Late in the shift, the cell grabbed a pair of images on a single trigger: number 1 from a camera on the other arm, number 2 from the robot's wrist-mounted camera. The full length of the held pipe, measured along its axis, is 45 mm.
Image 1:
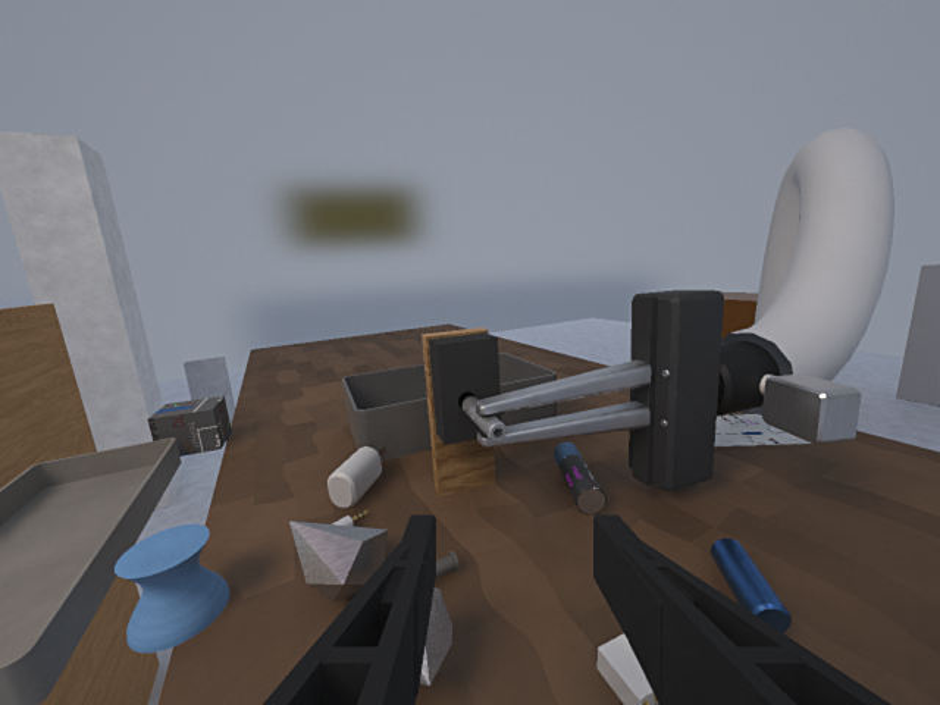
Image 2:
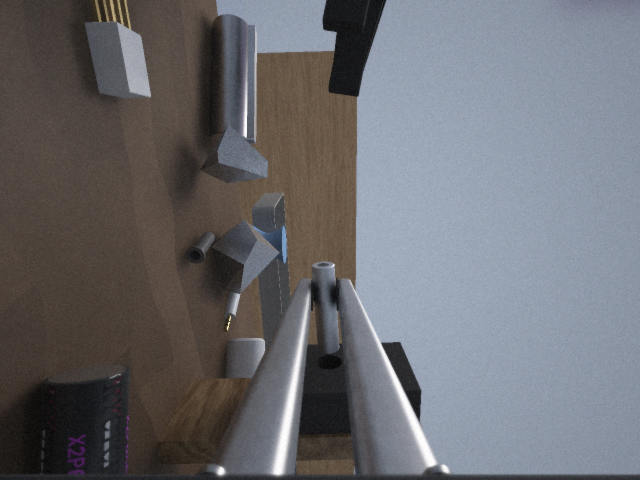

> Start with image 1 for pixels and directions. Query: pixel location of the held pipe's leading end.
(470, 404)
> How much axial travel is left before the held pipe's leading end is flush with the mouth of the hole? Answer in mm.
8.0 mm
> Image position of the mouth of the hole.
(467, 400)
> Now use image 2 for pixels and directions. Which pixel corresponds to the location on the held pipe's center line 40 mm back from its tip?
(323, 275)
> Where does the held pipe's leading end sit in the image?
(328, 347)
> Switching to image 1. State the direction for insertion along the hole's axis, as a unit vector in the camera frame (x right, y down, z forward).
[-0.33, -0.19, 0.92]
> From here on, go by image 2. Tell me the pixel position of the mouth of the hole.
(329, 362)
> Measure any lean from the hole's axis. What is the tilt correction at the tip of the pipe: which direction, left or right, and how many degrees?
Left, 2.1°
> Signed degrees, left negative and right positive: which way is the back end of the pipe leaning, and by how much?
-2.1°
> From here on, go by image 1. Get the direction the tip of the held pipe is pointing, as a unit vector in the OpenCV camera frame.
[-0.34, -0.22, 0.91]
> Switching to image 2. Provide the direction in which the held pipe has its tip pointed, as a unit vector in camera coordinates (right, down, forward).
[0.06, 0.97, 0.24]
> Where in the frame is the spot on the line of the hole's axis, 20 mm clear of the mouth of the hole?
(328, 327)
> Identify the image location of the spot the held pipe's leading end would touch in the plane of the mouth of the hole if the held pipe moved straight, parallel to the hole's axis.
(328, 361)
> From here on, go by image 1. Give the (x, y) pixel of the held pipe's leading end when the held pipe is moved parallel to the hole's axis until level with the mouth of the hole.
(466, 401)
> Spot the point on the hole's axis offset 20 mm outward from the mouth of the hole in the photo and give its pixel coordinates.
(477, 410)
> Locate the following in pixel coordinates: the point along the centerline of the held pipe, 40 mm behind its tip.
(494, 428)
